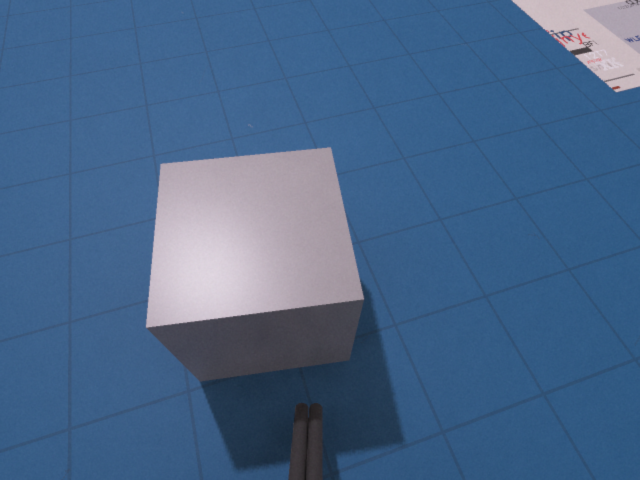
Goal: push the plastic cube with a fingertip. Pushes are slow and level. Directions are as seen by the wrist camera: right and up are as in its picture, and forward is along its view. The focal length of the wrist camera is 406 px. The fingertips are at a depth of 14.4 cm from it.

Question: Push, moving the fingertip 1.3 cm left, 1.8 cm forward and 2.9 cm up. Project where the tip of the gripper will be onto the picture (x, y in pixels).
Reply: (278, 326)

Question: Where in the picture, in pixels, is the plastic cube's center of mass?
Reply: (262, 269)

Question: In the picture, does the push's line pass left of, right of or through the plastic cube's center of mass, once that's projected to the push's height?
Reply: Through it

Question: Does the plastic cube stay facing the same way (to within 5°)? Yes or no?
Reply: Yes
